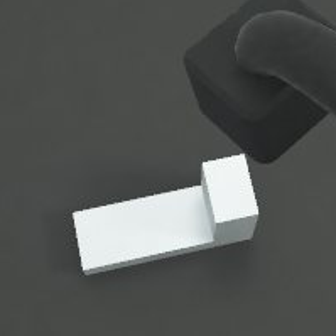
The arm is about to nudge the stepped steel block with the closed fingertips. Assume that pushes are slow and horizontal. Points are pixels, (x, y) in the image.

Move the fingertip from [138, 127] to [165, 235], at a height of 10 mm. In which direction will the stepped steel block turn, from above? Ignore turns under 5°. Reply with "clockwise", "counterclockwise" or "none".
counterclockwise
